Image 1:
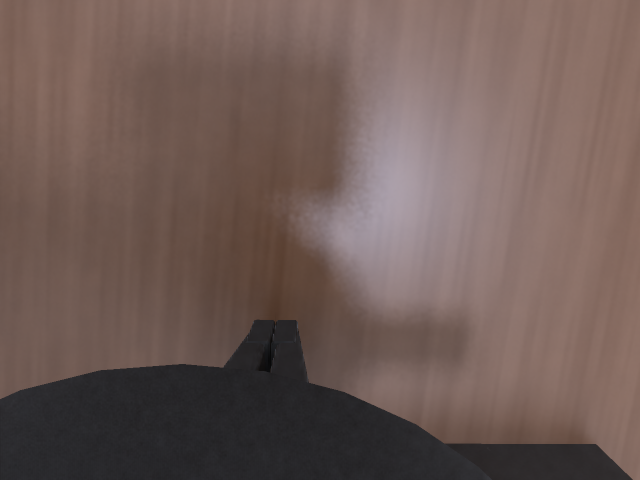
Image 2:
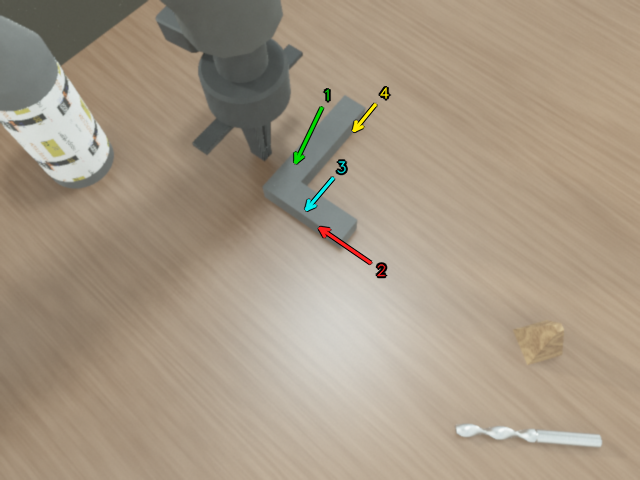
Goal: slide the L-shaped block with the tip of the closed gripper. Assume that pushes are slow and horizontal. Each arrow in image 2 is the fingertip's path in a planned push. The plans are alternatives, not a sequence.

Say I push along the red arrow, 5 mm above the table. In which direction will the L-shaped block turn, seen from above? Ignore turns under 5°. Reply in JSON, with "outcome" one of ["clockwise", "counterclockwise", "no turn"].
{"outcome": "clockwise"}

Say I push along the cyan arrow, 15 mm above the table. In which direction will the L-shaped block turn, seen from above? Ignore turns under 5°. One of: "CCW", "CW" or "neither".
CW

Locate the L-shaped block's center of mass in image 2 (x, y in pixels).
(317, 172)
